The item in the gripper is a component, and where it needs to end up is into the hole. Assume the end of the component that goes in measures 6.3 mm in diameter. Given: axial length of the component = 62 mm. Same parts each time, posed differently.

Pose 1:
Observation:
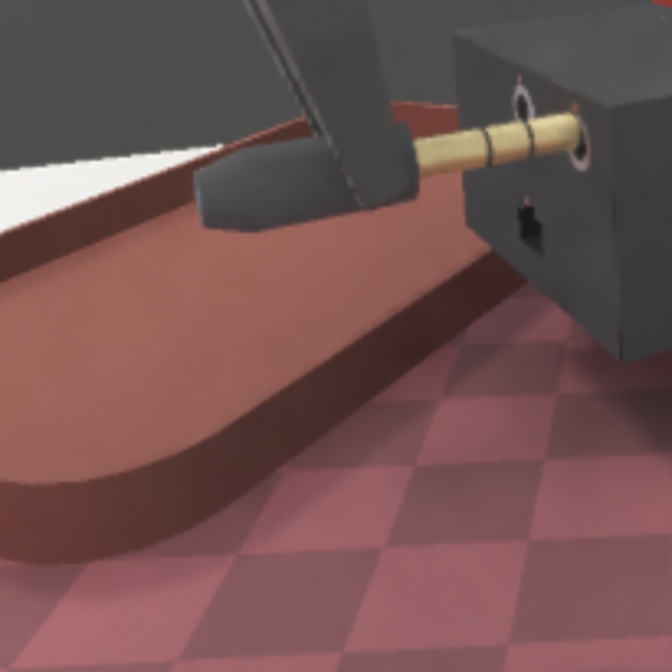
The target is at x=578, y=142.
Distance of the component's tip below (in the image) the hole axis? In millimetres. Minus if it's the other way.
-2.2
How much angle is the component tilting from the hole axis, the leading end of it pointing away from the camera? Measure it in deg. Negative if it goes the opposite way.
-2
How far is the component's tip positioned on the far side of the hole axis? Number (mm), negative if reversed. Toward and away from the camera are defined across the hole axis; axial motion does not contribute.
-0.7
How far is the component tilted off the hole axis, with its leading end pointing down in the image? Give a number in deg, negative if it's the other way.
0
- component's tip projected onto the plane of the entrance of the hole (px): x=577, y=129

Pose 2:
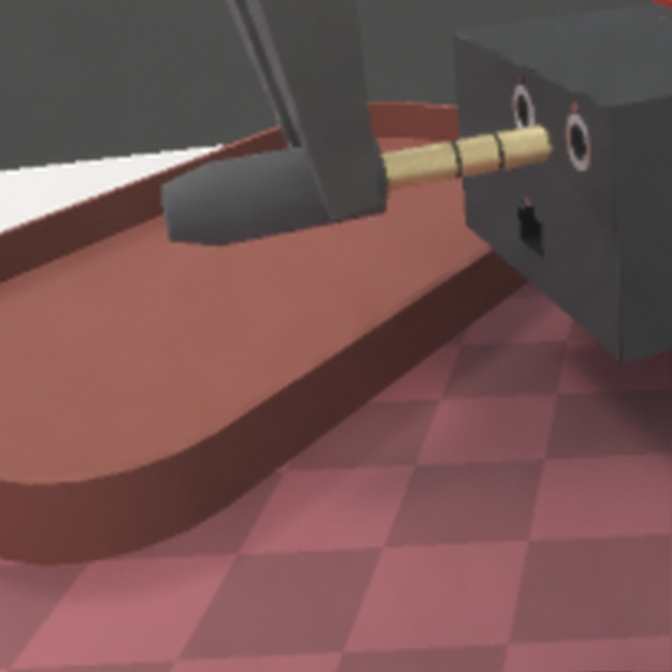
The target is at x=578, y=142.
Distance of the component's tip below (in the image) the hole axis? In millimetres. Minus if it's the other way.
-1.0
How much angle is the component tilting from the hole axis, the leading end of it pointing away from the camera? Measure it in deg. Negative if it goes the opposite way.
-1
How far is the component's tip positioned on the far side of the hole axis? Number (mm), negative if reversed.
3.0
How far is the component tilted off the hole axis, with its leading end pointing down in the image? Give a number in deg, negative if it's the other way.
0
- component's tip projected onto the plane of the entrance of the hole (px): x=570, y=138

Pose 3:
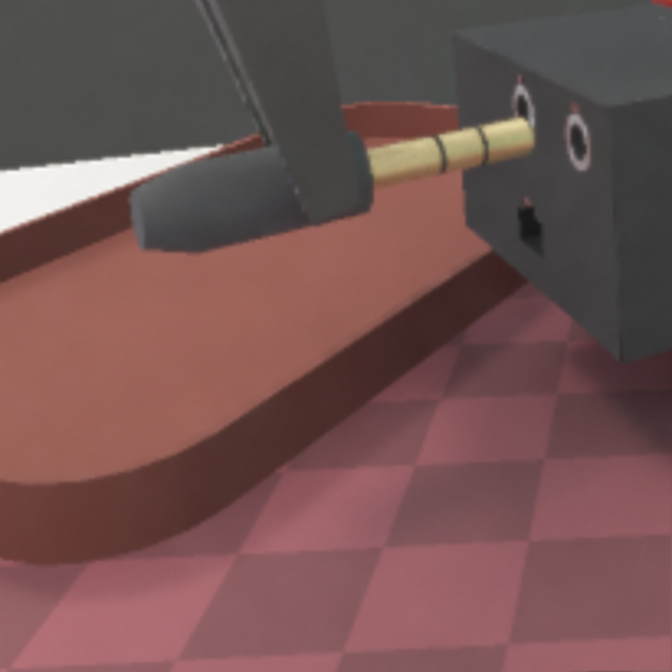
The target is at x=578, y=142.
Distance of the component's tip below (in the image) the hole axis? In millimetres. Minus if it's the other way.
-2.8
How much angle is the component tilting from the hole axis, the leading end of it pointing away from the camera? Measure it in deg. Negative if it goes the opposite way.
5
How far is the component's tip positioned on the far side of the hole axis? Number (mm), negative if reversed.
-1.6
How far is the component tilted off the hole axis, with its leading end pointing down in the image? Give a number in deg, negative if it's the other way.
-1
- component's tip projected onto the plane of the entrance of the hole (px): x=578, y=125

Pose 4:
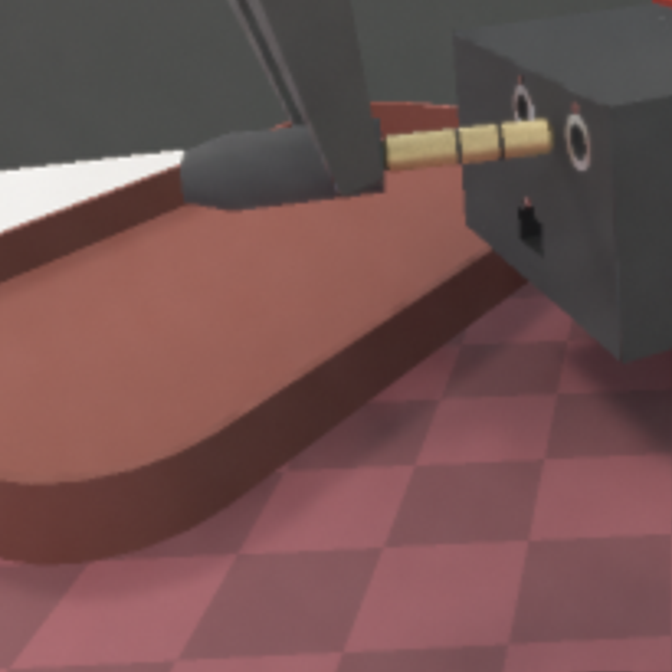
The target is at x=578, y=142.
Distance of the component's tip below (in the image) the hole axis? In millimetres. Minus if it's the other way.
-2.1
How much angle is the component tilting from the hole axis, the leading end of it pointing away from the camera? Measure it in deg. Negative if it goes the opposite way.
-12
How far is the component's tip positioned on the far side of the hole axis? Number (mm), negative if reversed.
8.9
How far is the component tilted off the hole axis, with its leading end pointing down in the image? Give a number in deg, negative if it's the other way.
4
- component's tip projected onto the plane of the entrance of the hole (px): x=557, y=134

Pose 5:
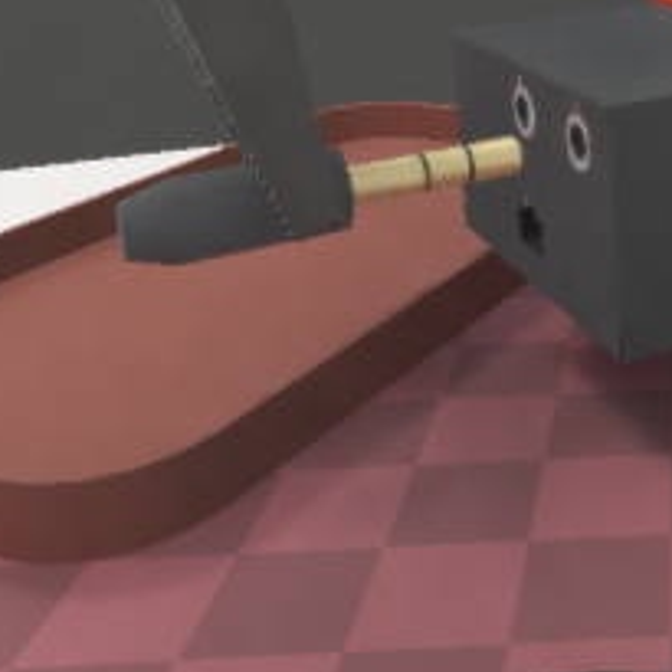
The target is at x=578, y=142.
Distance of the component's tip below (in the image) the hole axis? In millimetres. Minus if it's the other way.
0.0
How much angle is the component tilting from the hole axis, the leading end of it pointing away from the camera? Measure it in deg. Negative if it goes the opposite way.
0
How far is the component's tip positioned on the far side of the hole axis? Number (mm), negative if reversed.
0.0
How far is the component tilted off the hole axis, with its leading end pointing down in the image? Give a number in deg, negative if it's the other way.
0
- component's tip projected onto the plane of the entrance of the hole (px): x=578, y=142

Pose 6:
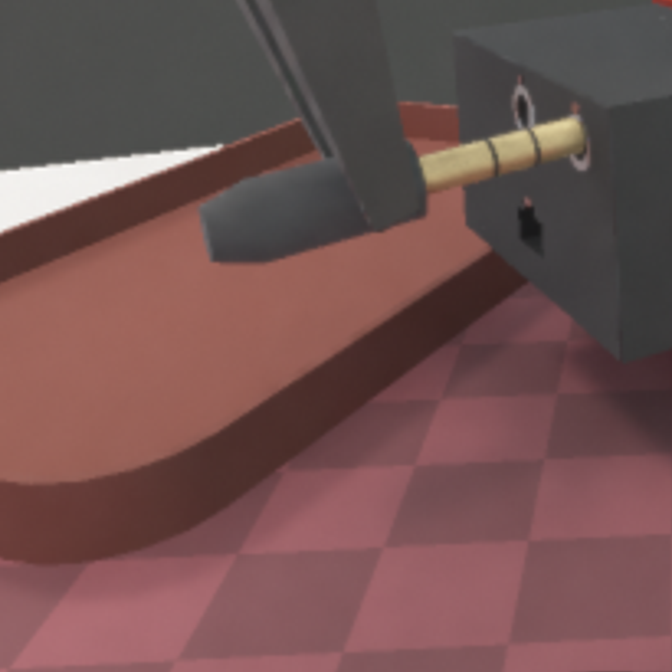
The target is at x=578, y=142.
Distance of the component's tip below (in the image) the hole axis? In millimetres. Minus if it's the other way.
-1.4
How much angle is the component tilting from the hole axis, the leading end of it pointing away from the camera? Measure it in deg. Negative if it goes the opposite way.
-1
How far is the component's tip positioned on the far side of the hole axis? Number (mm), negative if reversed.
-2.5
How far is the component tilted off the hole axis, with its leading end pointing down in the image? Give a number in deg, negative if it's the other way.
-4
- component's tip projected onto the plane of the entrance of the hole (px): x=582, y=133

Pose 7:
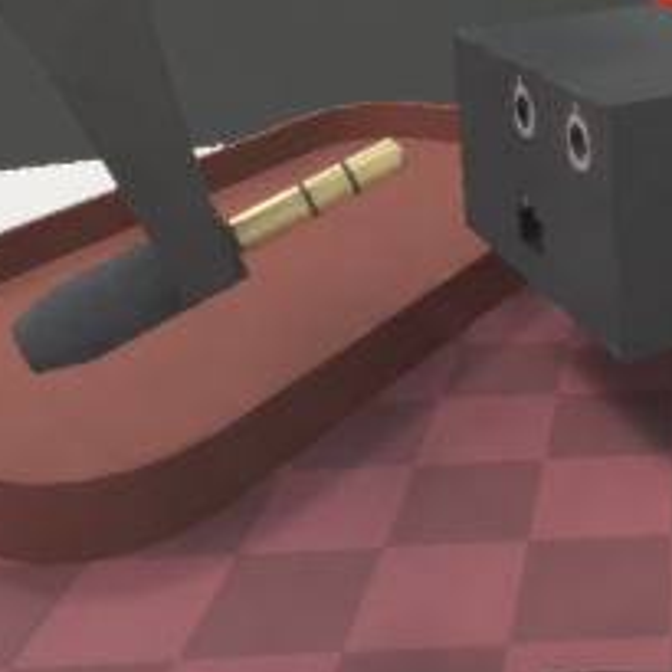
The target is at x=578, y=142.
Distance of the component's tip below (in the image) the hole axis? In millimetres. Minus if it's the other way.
-4.1
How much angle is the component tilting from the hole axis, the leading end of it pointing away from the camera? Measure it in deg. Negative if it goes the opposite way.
-5
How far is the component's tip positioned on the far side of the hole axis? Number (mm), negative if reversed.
10.9
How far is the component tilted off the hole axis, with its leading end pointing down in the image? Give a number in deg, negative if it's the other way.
-18
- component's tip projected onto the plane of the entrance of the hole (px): x=551, y=124
